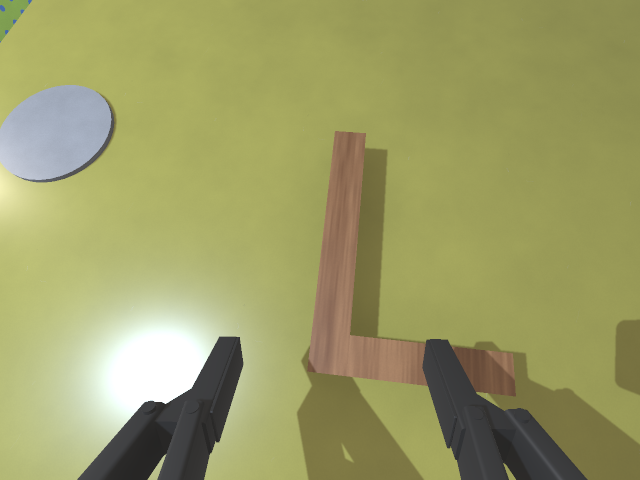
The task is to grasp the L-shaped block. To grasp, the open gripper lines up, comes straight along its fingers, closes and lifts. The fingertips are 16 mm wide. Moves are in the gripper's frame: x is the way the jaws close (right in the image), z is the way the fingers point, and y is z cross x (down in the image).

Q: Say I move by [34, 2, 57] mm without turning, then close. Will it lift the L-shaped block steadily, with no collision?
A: No

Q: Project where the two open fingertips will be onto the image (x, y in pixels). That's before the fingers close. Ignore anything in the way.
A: [321, 285] and [459, 286]

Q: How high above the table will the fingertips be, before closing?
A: 18 mm
